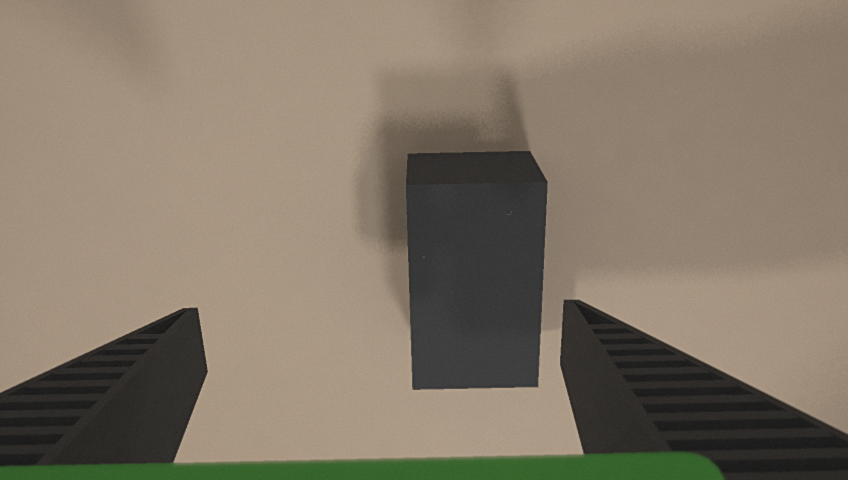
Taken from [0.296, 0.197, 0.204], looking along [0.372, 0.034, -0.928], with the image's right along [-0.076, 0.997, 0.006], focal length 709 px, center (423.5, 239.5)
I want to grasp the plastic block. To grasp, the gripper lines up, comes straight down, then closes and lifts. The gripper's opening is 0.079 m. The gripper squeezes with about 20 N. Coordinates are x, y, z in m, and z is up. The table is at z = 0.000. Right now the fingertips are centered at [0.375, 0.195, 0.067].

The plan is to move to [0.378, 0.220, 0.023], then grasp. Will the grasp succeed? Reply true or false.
true
